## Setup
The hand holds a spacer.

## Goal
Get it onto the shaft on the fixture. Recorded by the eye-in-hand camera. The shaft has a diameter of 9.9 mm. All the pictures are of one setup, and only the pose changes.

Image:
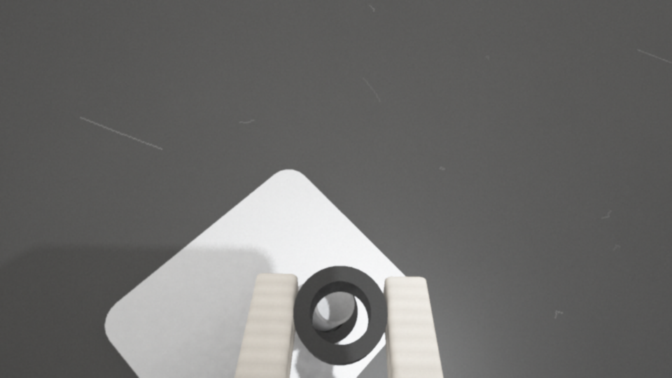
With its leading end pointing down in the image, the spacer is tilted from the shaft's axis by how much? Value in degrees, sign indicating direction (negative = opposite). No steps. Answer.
4
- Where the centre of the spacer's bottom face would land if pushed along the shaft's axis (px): (333, 323)

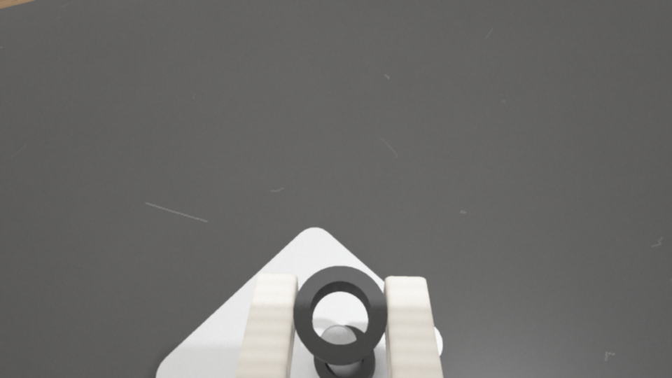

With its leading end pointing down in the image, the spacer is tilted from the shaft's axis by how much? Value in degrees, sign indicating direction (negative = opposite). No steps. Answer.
-6
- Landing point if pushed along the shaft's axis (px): (348, 342)

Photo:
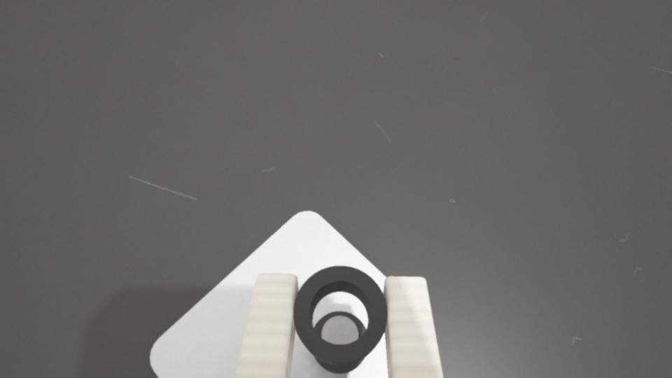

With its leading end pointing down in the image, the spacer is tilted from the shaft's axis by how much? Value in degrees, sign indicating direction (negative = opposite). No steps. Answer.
0
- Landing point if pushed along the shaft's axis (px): (339, 334)

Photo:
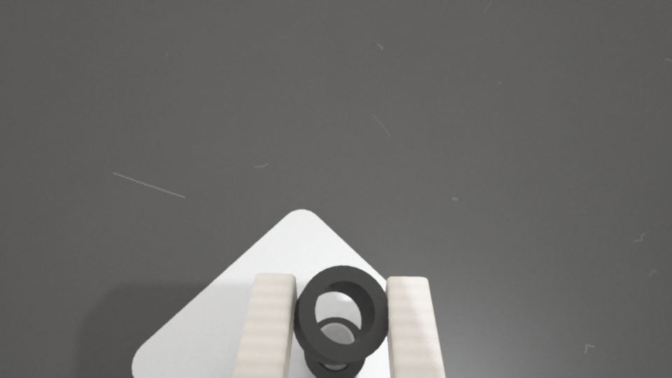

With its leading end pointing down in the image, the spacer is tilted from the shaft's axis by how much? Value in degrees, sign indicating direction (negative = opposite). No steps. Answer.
1
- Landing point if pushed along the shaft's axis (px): (335, 330)

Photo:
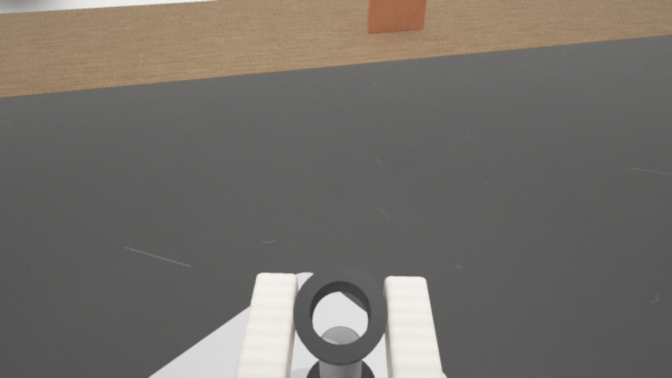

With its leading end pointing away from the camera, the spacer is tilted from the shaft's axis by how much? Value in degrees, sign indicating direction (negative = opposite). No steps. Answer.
29
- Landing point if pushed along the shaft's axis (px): (340, 345)

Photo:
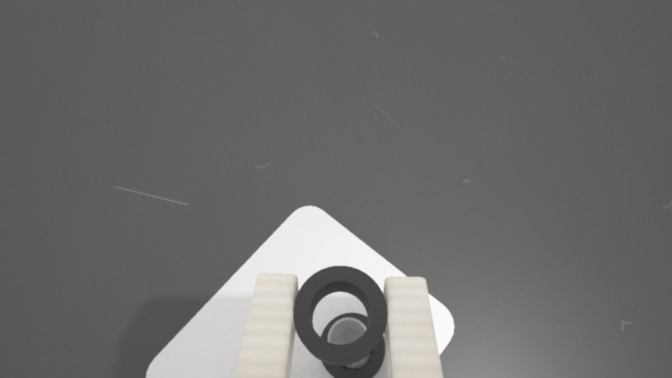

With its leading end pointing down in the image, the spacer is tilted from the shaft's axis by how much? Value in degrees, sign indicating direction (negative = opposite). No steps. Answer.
-1
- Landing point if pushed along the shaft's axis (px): (343, 327)

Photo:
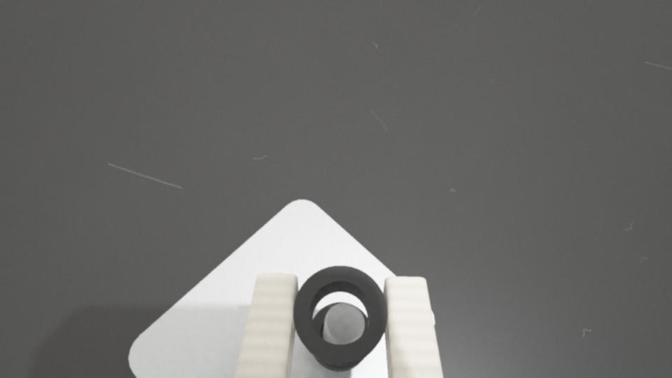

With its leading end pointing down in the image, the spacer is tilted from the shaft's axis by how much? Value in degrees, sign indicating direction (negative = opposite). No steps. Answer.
-2
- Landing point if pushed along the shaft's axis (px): (337, 331)

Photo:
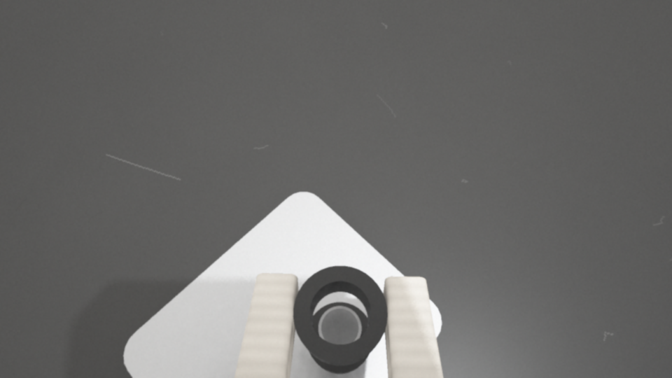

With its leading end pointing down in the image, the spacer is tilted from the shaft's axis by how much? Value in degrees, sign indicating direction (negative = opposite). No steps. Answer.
0
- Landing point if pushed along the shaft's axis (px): (340, 325)
